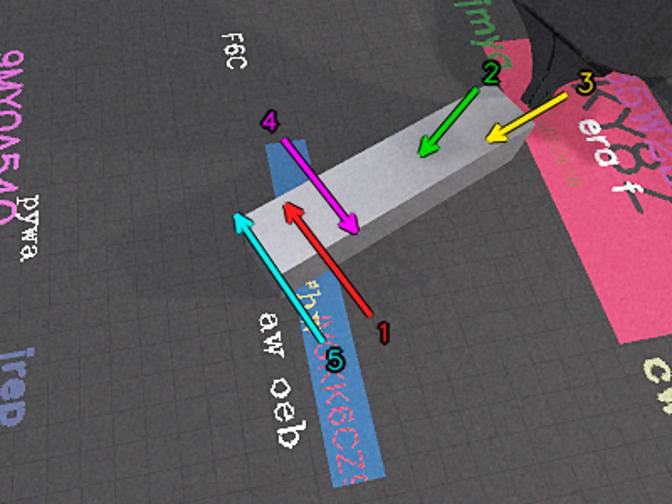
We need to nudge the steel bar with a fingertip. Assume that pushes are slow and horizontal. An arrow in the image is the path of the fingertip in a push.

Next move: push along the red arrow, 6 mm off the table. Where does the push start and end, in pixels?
From (369, 314) to (287, 206)

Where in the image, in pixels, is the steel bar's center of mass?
(391, 185)

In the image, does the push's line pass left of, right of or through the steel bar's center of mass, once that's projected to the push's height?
Left of it

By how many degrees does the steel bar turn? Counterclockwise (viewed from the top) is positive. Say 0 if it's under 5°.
-31
